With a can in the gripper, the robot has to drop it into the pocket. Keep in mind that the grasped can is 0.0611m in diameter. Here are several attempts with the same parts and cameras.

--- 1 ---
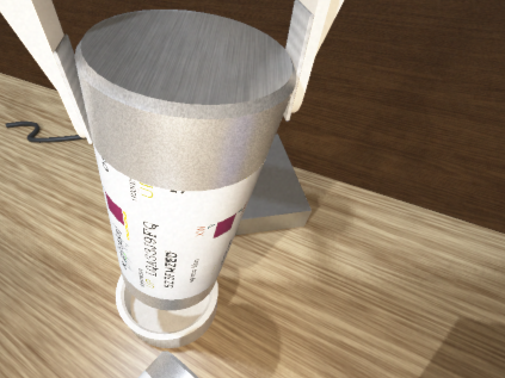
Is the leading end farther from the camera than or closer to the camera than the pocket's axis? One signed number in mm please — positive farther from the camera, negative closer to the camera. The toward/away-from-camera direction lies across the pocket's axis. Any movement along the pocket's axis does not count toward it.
-3
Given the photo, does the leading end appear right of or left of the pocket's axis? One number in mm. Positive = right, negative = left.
7
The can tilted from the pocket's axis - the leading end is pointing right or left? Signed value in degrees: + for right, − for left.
-10.0

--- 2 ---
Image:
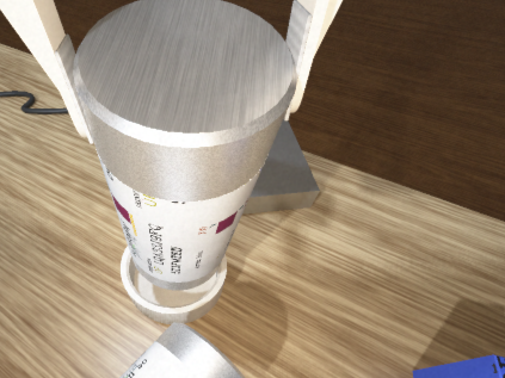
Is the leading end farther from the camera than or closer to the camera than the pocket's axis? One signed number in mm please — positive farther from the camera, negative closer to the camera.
0
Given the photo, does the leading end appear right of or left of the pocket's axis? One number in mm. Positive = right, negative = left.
4
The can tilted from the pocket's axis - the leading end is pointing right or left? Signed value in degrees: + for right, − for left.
-3.4

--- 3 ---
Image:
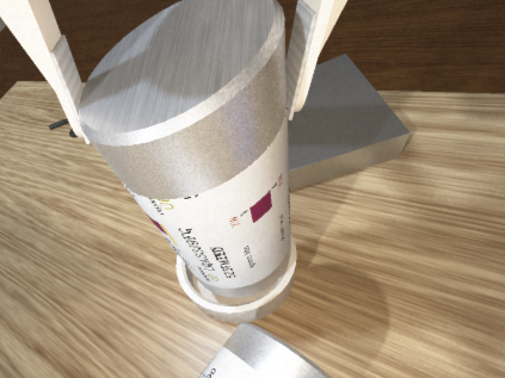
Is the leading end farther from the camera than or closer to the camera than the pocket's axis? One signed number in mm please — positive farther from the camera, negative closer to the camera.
-3
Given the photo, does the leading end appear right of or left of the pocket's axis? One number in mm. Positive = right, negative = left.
4
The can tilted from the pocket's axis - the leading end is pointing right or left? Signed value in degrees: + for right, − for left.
2.8
